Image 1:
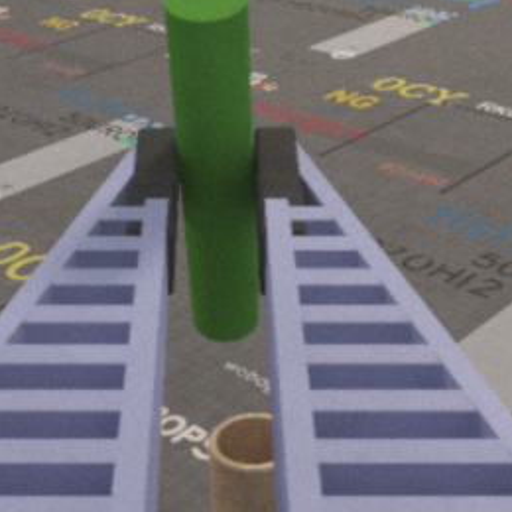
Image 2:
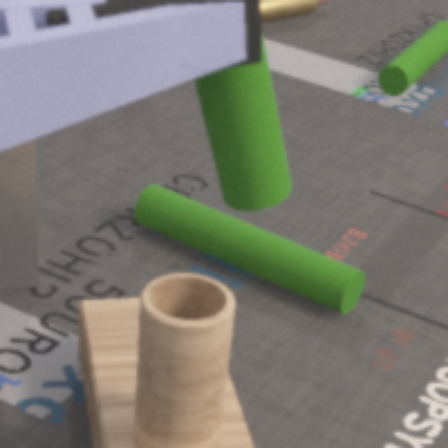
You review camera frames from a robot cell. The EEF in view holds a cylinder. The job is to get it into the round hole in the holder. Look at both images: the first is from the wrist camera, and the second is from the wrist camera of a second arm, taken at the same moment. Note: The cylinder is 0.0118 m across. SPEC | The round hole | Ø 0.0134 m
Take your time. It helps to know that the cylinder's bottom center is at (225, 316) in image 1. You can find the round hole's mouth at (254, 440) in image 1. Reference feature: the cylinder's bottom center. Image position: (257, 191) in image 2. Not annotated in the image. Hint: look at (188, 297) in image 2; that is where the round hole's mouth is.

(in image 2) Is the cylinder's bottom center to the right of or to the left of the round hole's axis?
right
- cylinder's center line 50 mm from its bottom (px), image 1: (211, 87)
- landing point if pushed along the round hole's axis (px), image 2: (246, 280)
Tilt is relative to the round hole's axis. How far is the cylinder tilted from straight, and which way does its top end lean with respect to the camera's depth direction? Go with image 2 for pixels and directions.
6 degrees, top end toward the camera
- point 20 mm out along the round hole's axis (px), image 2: (196, 195)
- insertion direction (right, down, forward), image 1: [0.06, 0.91, 0.40]
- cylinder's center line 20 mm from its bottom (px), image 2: (233, 84)
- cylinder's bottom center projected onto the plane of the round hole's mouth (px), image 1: (231, 401)
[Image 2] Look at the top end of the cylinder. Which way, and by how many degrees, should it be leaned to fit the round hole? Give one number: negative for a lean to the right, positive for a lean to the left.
-16°
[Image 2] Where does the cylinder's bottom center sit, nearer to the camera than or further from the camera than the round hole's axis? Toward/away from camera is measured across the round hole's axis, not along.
further
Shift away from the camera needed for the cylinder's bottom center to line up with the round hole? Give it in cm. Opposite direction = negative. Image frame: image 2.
-0.7
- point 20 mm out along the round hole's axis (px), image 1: (249, 341)
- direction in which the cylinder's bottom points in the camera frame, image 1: [0.05, 0.75, 0.65]
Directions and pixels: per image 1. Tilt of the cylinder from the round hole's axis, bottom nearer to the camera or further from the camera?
further
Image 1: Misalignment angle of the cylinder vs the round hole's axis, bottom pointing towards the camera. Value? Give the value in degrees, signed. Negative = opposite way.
-17
